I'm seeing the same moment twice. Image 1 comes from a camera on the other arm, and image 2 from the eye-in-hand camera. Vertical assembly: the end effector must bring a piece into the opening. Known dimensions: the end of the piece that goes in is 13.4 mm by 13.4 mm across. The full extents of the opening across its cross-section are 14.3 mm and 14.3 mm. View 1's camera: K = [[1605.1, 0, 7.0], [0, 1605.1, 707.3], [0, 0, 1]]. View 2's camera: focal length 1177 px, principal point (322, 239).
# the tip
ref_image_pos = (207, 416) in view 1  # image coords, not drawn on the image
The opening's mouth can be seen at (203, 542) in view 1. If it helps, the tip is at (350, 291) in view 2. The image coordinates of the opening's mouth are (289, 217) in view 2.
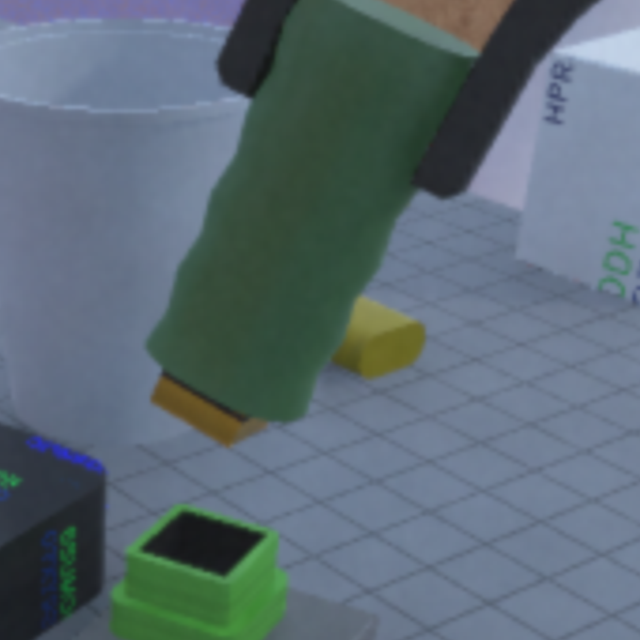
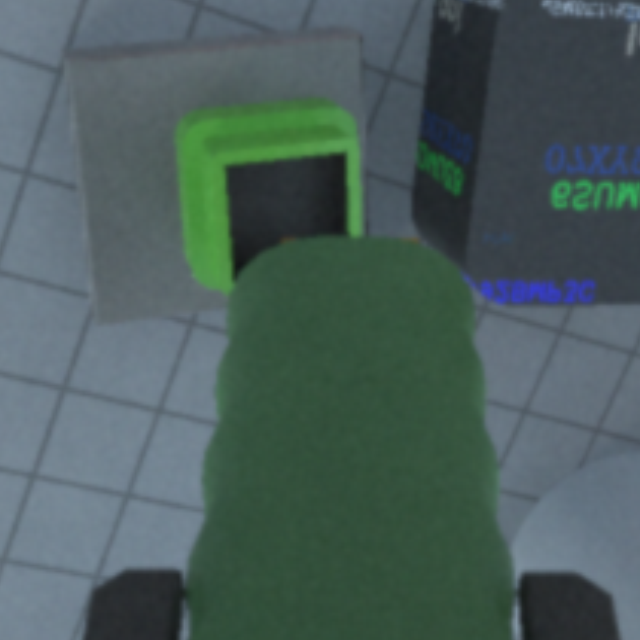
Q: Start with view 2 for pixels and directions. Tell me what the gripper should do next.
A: Swing the piece's rear end 16° right and 13° toward the top of the picture, pivoting on its tip. Shift the piece 1.8 mm left and 2.2 mm toward the top of the picture. Then push it straight in.
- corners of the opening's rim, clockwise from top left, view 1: (136, 550), (182, 509), (268, 534), (225, 577)
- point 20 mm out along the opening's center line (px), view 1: (211, 417)
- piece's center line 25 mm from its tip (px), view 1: (285, 252)
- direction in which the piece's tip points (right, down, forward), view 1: [-0.35, 0.77, 0.53]
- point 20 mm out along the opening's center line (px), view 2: (336, 277)
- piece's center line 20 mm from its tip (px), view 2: (350, 422)
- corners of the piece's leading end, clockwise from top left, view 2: (285, 239), (414, 237), (412, 341), (290, 342)
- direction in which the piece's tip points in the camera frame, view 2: [0.02, -0.53, 0.85]
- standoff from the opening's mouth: 18.8 mm
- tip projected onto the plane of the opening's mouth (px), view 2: (304, 234)
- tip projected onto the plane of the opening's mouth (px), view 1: (199, 532)
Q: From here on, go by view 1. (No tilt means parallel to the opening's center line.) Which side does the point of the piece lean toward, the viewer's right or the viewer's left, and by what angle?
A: The viewer's left, 21°
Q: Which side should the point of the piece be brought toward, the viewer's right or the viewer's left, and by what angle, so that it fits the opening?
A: The viewer's right, 21°
